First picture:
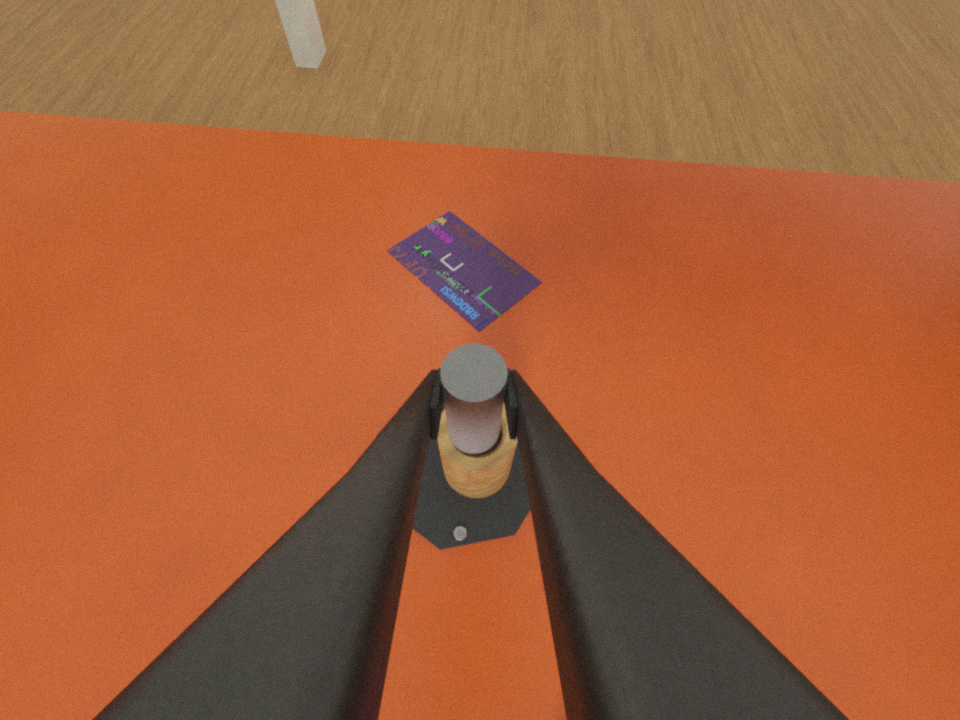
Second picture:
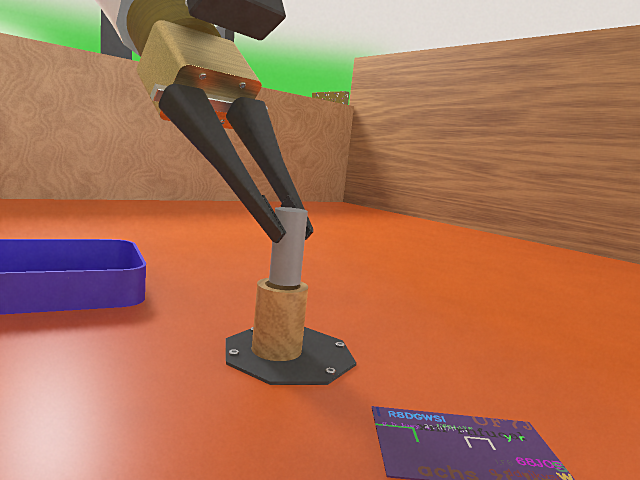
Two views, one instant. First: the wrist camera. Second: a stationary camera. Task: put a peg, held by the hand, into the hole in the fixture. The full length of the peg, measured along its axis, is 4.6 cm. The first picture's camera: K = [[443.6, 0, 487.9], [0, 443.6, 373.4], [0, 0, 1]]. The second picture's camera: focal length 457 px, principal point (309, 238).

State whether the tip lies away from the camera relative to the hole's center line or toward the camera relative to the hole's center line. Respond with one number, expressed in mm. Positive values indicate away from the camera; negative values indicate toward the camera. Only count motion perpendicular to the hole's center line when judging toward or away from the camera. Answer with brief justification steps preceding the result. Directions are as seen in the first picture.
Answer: The first picture: tip at (473, 428), hole at (477, 430)
The second picture: tip at (284, 281), hole at (282, 284)
Let g be the gap along the axis, d the offset away from the first picture's camera, and s the offset to the right in the first picture
s ≈ -1.6 mm
In the first picture it looks 0.5 mm out along the axis: 0.37 g + 0.93 d + 0.01 s = 0.5
In the second picture it looks 2.3 mm out along the axis: 0.96 g - 0.21 d - 0.2 s = 2.3
Solving: g = 2.0 mm, d = -0.2 mm
Answer: -0.2

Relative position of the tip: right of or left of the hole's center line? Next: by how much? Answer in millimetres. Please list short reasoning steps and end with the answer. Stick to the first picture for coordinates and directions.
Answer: Tip at (473, 428), hole at (477, 430)
Gap along the axis ≈ 2.0 mm
Pushed straight in, it lands at (473, 430)
Its miss has a component of 4.0 px left
Scale that way ≈ 2.5 px/mm
Offset = 4.0 / 2.5 = 1.6 mm
Answer: left, 1.6 mm

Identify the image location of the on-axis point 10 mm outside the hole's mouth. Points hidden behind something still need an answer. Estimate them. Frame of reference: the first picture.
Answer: (477, 420)

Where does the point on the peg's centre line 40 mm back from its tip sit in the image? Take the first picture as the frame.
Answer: (473, 381)

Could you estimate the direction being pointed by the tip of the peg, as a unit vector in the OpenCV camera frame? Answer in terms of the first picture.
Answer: [-0.03, 0.48, 0.87]

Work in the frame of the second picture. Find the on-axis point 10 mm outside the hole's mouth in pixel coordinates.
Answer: (284, 269)

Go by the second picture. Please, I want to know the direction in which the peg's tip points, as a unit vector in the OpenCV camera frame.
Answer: [-0.10, 0.98, 0.19]

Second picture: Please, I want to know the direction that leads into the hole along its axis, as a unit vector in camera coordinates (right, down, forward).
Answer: [-0.10, 0.98, 0.19]

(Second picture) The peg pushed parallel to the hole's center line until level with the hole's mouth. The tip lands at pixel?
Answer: (284, 284)

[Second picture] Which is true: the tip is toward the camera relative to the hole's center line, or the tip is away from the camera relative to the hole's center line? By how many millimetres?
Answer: away, 1.3 mm

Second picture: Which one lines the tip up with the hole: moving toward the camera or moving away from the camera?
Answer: toward
